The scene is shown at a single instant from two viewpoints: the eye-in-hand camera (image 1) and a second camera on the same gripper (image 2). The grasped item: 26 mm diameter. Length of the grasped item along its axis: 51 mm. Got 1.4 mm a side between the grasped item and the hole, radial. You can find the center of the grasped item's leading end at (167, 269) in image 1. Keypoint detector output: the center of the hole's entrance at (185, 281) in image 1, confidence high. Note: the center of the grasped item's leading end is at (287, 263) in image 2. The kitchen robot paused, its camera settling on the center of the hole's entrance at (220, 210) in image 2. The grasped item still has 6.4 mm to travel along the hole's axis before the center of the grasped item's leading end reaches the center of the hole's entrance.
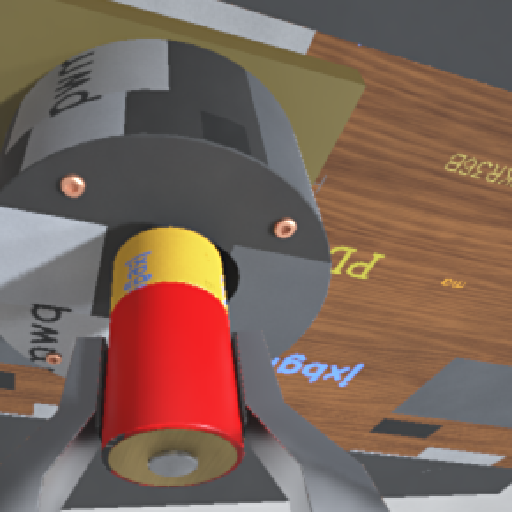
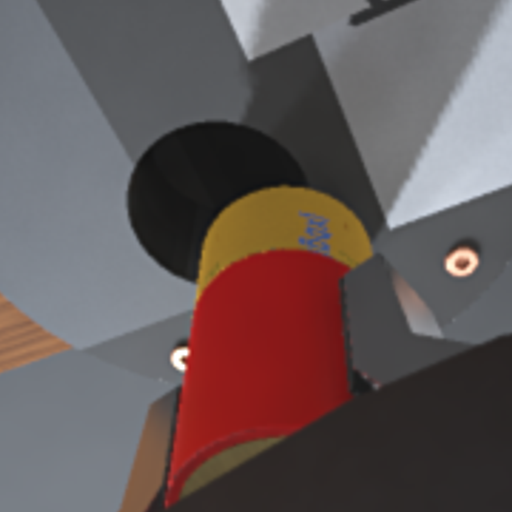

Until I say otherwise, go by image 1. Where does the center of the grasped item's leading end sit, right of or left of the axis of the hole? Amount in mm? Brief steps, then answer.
Tip at (167, 269), hole at (185, 281)
Gap along the axis ≈ 6.4 mm
Pushed straight in, it lands at (167, 251)
Its miss has a component of 17.3 px left
Scale that way ≈ 3.88 px/mm
Offset = 17.3 / 3.88 = 4.5 mm
=> Left, 4.5 mm
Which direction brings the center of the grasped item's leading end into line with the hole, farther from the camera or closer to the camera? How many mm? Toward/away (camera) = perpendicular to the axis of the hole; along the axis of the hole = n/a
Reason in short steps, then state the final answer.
Image 1: tip at (167, 269), hole at (185, 281)
Image 2: tip at (287, 263), hole at (220, 210)
Let g be the gap along the axis, d the offset away from image 1's camera, and s the offset to the right in image 1
s ≈ -4.5 mm
In image 1 it looks -3.2 mm out along the axis: 0.7 g + 0.71 d + 0.02 s = -3.2
In image 2 it looks 6.4 mm out along the axis: 0.48 g - 0.58 d + 0.66 s = 6.4
Solving: g = 6.5 mm, d = -10.8 mm
=> Farther, 10.8 mm
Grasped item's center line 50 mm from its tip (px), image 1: (172, 460)
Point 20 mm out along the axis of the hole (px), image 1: (189, 340)
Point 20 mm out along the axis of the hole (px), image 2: (211, 281)
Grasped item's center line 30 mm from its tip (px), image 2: (287, 392)
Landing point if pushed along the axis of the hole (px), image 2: (286, 241)
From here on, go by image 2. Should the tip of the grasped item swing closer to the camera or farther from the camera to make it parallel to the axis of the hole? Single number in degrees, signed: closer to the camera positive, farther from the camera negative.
0
